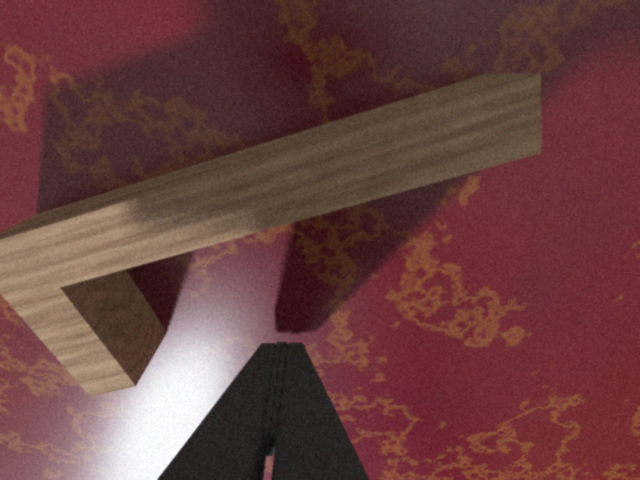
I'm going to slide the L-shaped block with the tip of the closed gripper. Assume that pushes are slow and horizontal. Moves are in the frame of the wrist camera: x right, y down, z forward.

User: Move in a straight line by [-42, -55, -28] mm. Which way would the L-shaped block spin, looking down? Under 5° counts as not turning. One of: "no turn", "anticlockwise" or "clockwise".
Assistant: clockwise

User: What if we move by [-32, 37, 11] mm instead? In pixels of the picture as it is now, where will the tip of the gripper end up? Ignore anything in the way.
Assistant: [193, 447]

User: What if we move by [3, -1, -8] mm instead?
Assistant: [288, 359]

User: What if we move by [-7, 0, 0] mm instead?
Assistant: [260, 352]
